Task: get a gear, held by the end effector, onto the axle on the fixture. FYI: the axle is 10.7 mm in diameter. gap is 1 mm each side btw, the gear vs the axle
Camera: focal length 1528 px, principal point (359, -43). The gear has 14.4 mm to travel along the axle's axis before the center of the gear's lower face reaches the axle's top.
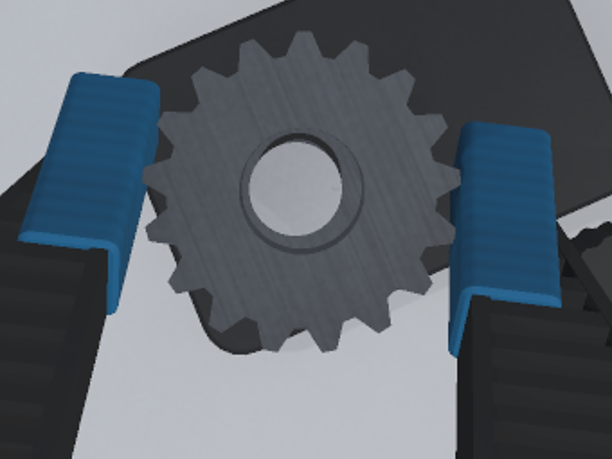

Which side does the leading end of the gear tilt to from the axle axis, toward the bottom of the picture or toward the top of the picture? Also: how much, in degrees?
0°

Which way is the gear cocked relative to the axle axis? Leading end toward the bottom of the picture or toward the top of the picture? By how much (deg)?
0°

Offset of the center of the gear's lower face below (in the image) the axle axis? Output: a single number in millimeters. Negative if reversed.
-0.6

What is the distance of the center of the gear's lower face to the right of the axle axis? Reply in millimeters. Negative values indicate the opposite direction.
0.8

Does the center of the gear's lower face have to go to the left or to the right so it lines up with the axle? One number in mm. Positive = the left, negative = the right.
0.8

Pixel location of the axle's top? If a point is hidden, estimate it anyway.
(295, 188)

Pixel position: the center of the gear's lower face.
(301, 188)

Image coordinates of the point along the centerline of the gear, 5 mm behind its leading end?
(302, 189)

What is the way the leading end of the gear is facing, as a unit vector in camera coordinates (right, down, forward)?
[-0.04, 0.11, 0.99]

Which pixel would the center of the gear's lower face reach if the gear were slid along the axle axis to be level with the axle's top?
(302, 183)

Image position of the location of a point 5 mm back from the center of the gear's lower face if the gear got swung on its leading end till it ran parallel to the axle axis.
(301, 189)
